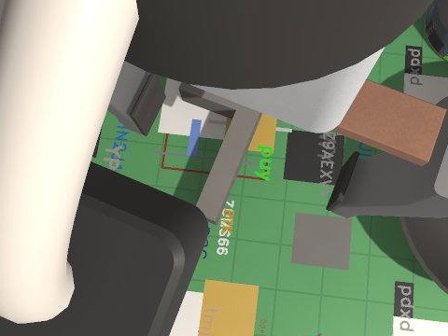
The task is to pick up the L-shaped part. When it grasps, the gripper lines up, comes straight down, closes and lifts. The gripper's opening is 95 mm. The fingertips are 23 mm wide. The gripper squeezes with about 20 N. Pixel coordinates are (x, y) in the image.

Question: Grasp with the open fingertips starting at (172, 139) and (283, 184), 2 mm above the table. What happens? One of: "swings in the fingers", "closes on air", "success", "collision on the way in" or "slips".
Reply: success
